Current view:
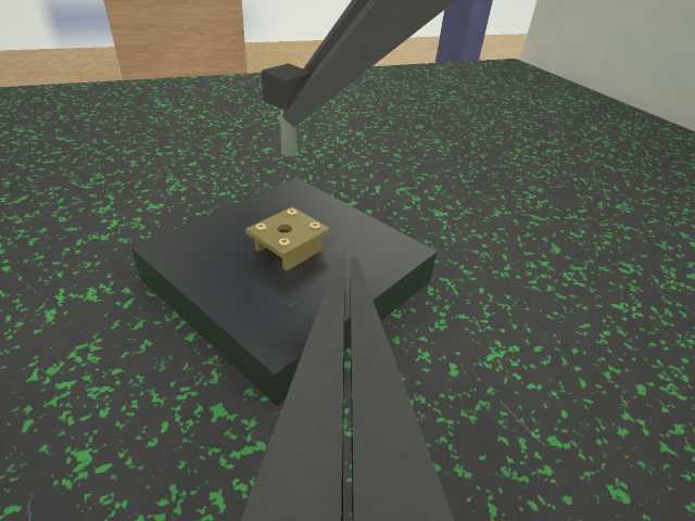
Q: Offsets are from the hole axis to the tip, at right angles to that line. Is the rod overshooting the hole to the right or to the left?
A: right

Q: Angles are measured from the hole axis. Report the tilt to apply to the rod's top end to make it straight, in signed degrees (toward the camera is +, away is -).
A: -2°

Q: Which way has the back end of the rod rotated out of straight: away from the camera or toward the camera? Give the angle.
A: Toward the camera, 2°

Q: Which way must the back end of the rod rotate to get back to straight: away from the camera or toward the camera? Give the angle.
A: Away from the camera, 2°

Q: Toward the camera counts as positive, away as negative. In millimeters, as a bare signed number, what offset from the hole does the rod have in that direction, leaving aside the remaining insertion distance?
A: -2.8

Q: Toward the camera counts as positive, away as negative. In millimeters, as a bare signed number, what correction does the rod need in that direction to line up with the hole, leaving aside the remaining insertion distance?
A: 2.8

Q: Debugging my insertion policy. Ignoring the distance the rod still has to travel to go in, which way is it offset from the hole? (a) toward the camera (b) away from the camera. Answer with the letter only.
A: b
